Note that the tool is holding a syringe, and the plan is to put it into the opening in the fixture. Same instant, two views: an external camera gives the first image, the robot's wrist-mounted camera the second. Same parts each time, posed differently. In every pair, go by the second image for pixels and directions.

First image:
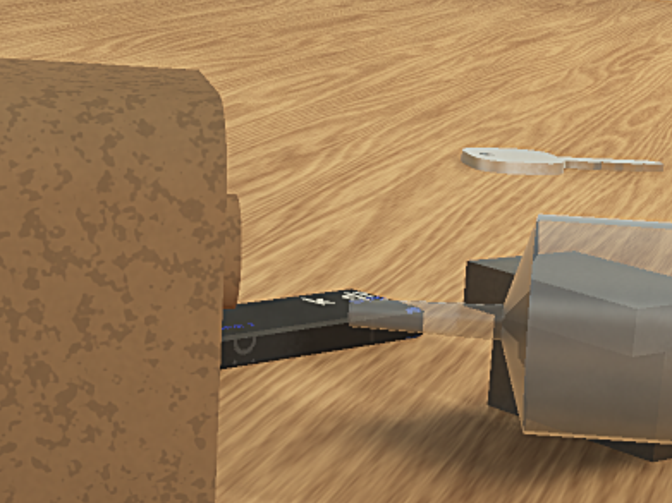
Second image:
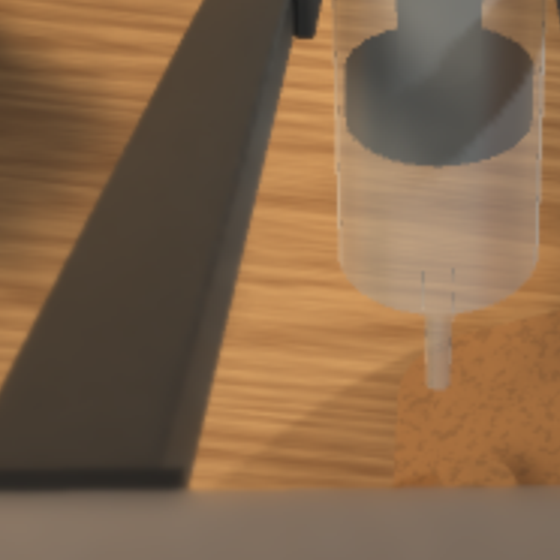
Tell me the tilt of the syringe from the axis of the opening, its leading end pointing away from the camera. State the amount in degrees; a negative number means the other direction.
6
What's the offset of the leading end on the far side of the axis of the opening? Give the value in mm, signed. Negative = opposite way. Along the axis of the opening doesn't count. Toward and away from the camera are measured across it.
5.9

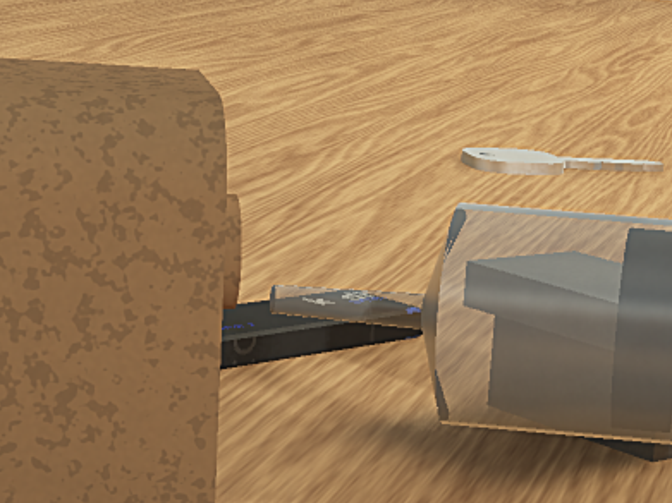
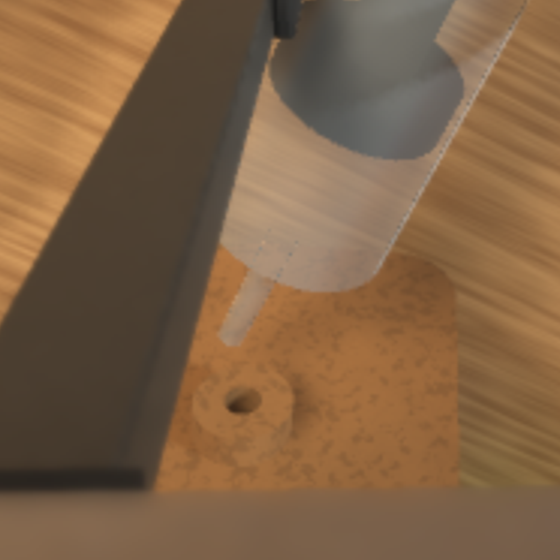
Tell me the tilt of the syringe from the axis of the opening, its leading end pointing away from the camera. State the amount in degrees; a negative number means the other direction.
4
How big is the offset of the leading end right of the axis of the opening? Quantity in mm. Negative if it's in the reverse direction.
-1.8
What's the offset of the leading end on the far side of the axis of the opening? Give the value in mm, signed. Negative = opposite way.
5.5
